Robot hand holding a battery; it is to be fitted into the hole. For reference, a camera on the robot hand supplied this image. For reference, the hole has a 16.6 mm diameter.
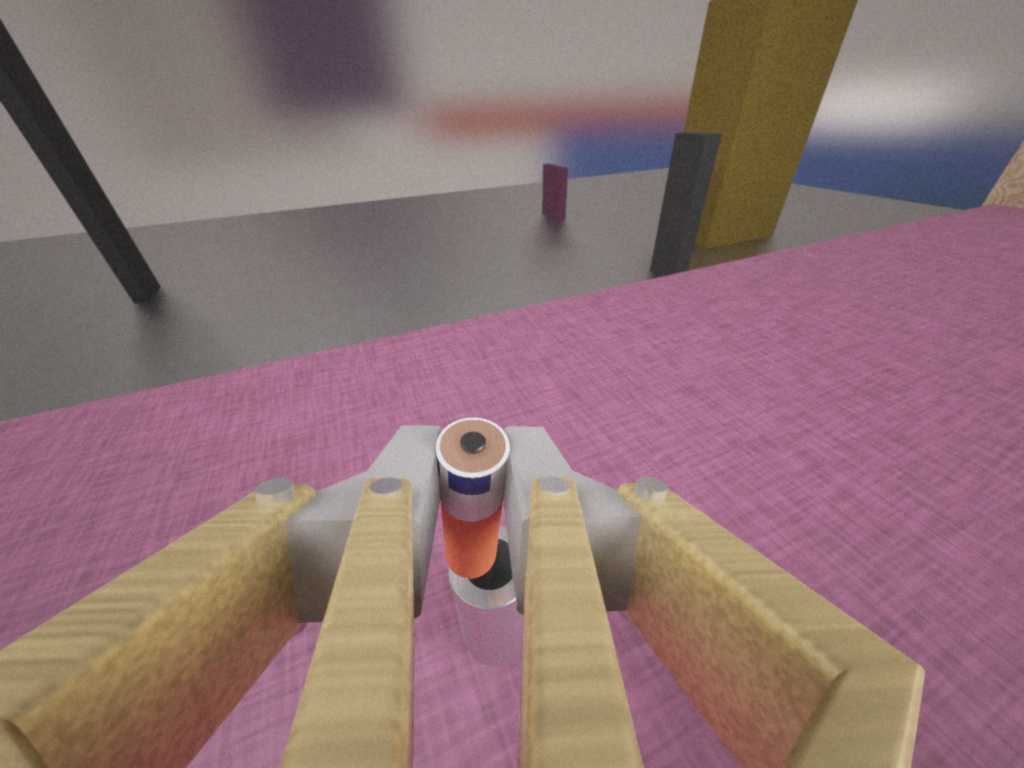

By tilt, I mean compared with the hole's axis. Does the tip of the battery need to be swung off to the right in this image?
Yes.

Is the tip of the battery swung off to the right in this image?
No.

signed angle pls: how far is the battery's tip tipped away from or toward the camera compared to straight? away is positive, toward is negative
+8°

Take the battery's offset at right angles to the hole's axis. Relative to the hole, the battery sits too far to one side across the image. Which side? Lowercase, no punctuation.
left

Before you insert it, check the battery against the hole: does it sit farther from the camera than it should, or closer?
Closer
